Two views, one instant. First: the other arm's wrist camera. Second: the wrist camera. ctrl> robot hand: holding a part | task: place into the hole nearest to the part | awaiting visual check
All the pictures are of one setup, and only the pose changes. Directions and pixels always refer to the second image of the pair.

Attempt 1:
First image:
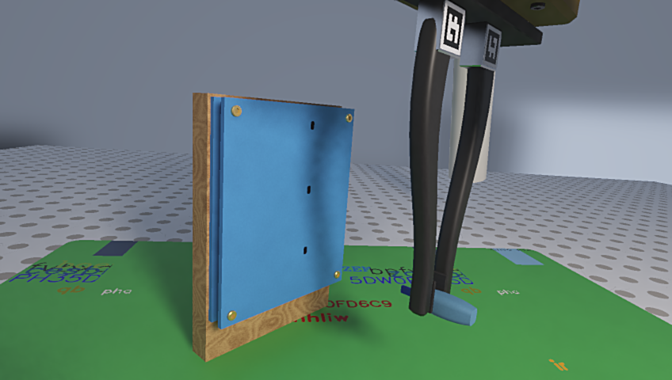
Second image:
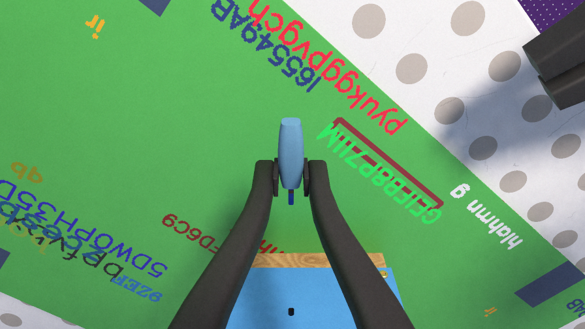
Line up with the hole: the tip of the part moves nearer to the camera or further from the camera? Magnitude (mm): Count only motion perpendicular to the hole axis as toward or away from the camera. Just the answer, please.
0.0 mm

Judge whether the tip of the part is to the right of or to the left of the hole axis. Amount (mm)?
0.0 mm

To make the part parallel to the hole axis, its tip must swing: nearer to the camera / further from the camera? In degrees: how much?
0.0 degrees
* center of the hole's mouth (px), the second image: [291, 311]

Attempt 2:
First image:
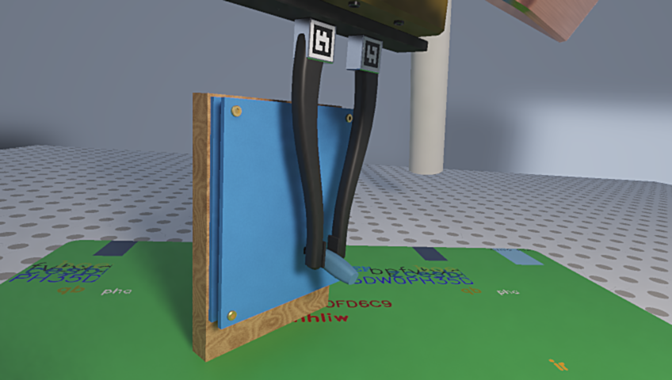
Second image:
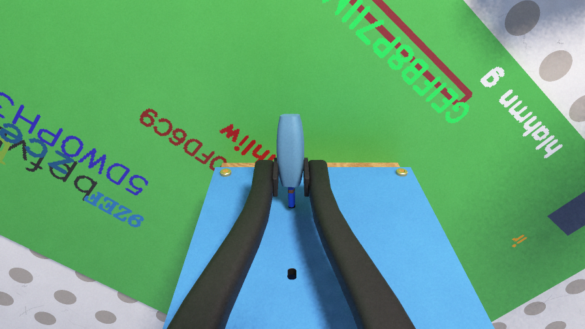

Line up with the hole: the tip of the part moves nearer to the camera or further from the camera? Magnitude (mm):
further, 3.6 mm

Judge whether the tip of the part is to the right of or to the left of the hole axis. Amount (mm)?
right, 0.1 mm

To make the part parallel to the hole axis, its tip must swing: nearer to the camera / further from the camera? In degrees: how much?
further, 15.2 degrees
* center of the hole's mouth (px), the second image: [291, 204]
